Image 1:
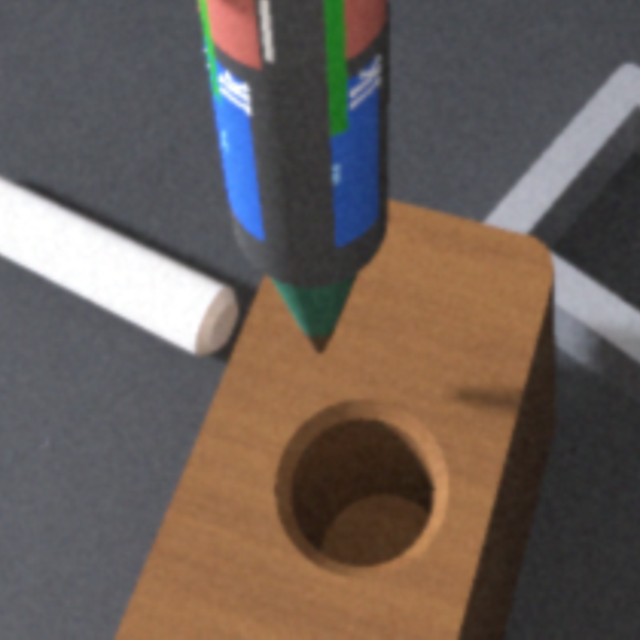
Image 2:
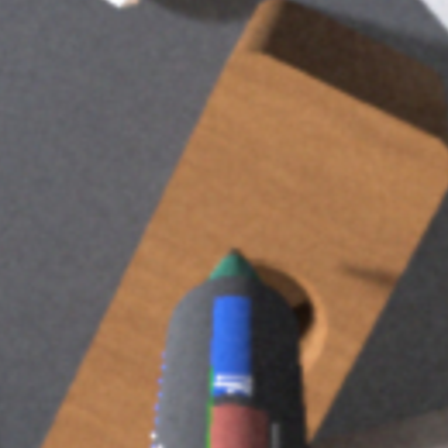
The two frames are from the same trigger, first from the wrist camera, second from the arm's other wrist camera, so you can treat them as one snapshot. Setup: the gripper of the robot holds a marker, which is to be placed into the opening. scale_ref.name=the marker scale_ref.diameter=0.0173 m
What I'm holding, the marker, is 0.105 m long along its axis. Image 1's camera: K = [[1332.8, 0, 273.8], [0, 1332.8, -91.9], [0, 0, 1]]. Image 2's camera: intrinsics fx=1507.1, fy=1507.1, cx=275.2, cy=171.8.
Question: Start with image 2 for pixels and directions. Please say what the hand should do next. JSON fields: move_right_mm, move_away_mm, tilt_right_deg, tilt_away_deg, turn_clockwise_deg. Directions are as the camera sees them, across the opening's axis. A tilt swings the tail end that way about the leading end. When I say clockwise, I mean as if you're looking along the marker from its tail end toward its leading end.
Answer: {"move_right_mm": 6.4, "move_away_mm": 13.7, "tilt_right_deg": -6, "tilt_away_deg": 1, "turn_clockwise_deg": 0}
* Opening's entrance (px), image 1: (360, 484)
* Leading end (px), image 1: (320, 347)
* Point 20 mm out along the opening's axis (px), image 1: (341, 420)
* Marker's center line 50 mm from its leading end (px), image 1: (304, 128)
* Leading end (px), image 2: (235, 252)
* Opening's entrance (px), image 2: (257, 324)
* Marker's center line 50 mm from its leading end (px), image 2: (232, 394)
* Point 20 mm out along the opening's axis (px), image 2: (245, 375)
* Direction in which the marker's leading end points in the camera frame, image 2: [-0.02, -0.29, 0.96]
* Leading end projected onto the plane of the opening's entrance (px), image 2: (241, 235)
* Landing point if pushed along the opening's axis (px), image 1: (328, 374)
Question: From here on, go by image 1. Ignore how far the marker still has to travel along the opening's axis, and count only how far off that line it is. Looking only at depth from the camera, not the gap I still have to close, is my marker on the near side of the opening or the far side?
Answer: It's on the far side.
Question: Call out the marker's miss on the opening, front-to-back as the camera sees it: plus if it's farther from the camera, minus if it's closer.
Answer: +15.1 mm
